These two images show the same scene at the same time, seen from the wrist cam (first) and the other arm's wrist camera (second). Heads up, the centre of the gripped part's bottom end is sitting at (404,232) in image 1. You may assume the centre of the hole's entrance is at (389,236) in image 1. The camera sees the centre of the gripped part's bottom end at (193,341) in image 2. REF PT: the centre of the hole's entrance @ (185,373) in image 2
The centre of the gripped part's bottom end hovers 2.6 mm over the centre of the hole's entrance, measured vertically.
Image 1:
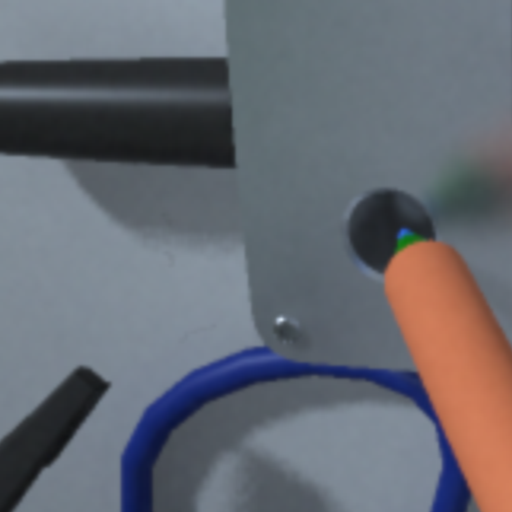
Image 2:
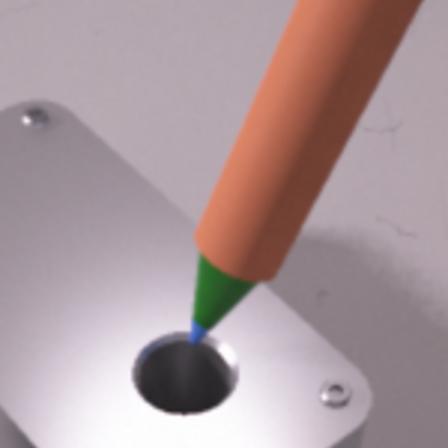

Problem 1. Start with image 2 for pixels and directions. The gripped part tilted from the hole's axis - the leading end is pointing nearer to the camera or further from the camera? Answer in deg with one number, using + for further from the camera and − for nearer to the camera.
-13

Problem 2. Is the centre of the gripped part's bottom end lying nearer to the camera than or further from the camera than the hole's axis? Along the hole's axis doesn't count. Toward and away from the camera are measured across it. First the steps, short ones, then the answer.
Image 2: leading end at (193,341), hole at (185,373)
Image 1: leading end at (404,232), hole at (389,236)
Let g be the gap along the axis, d the offset away from image 2's camera, and s the offset to the right in image 2
s ≈ 1.2 mm
In image 2 it looks 4.1 mm out along the axis: 0.63 g + 0.78 d - 0.01 s = 4.1
In image 1 it looks -1.6 mm out along the axis: 0.46 g - 0.89 d + 0.04 s = -1.6
Solving: g = 2.6 mm, d = 3.2 mm
=> Further

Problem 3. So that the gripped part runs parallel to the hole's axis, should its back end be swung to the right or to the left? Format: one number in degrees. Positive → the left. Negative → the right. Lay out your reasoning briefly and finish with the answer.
Leading end at (193,341)
30 mm back along its center line: (294,133)
If it were straight, that would be at (190,151)
The difference has a component of 107.9 px to the right
At about 9.22 px/mm, that's 107.9 / 9.22 = 11.7 mm
Its back end leans asin(11.7 / 30) = 23° that way, so its leading end points to the left
=> 23

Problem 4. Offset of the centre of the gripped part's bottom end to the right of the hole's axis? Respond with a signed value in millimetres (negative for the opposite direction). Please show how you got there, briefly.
Leading end at (193,341), hole at (185,373)
Gap along the axis ≈ 2.6 mm
Pushed straight in, it lands at (193,354)
Its miss has a component of 8.7 px to the right
Scale that way ≈ 7.37 px/mm
Offset = 8.7 / 7.37 = 1.2 mm
=> 1.2
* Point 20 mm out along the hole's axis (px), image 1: (350,296)
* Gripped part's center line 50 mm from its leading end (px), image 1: (499,428)
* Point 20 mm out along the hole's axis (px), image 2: (182,262)
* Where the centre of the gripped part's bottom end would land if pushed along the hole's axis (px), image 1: (408,226)

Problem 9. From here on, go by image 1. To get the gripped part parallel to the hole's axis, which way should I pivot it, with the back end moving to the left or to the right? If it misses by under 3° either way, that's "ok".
Left

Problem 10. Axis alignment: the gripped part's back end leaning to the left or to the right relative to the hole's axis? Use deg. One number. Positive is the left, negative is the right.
-26
